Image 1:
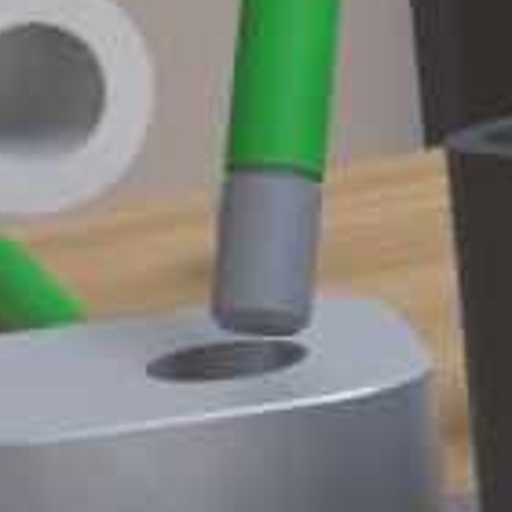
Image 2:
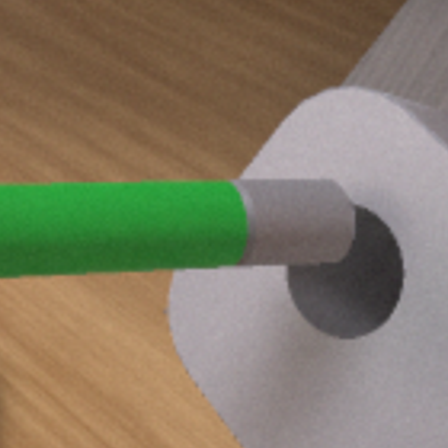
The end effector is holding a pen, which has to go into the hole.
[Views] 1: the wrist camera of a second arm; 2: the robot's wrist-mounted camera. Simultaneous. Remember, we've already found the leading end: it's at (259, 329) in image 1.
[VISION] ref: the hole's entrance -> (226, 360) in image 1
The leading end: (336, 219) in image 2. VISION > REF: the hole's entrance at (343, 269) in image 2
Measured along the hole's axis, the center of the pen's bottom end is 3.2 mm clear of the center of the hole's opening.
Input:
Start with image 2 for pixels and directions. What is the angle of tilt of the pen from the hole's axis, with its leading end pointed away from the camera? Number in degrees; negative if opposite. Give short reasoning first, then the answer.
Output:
Leading end at (336, 219)
30 mm back along its center line: (67, 228)
If it were straight, that would be at (156, 191)
The difference has a component of 105.3 px further from the camera
At about 8.63 px/mm, that's 105.3 / 8.63 = 12.2 mm
Its rear end leans asin(12.2 / 30) = 24° that way, so its leading end points nearer to the camera
So: -24
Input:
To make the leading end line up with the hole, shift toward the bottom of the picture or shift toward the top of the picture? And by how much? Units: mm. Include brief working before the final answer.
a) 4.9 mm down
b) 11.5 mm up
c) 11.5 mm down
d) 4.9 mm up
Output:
Leading end at (336, 219), hole at (343, 269)
Gap along the axis ≈ 3.2 mm
Pushed straight in, it lands at (352, 222)
Its miss has a component of 48.3 px toward the top of the picture
Scale that way ≈ 9.86 px/mm
Offset = 48.3 / 9.86 = 4.9 mm
So: a
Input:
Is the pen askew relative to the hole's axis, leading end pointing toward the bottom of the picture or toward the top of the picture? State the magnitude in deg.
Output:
8° up
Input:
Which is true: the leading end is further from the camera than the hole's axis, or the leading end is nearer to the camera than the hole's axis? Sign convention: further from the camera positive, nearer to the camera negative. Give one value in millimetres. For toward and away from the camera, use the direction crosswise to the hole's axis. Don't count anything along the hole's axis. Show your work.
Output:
Image 2: leading end at (336, 219), hole at (343, 269)
Image 1: leading end at (259, 329), hole at (226, 360)
Let g be the gap along the axis, d the offset away from image 2's camera, and s the offset downward in image 2
s ≈ -4.9 mm
In image 2 it looks 0.9 mm out along the axis: 0.5 g + 0.87 d + 0.03 s = 0.9
In image 1 it looks 2.2 mm out along the axis: 0.97 g + 0.16 d + 0.17 s = 2.2
Solving: g = 3.2 mm, d = -0.7 mm
So: -0.7
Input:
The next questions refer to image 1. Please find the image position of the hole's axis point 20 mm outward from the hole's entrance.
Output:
(201, 126)
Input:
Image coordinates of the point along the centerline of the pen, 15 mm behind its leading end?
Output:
(275, 153)
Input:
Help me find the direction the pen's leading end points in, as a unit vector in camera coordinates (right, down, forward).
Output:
[-0.06, 0.97, -0.25]
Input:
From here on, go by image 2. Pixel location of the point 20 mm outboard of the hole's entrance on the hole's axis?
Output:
(232, 258)
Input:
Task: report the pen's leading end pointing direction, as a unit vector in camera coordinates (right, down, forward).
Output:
[0.92, 0.05, 0.38]
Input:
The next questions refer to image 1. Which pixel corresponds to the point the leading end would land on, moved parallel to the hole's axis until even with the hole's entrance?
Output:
(263, 367)
